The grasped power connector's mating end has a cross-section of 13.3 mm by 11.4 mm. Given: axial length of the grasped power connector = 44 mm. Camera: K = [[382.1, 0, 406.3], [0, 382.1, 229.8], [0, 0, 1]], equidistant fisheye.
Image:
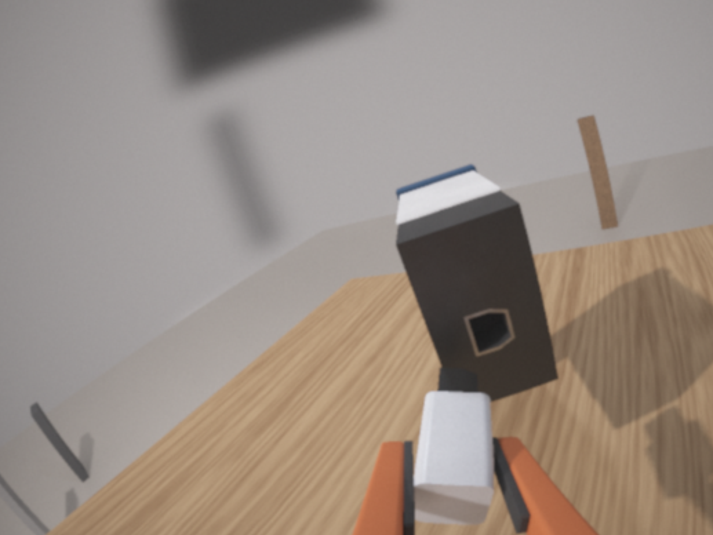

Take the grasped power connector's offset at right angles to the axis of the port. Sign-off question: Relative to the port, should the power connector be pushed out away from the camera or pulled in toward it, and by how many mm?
In toward the camera, 8.5 mm
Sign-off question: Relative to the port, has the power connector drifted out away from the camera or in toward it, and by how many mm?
Out away from the camera, 8.5 mm
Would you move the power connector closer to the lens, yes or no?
Yes
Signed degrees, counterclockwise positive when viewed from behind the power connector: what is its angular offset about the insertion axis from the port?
-19.1
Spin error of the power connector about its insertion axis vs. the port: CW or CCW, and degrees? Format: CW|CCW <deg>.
CW 19.1
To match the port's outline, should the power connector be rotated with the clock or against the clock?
against
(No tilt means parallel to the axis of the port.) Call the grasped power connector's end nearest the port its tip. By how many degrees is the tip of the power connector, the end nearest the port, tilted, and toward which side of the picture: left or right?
7.7° to the right
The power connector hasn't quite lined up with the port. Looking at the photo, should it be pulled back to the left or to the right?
It should be pulled back to the right.
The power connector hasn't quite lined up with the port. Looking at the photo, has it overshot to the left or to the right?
It has overshot to the left.
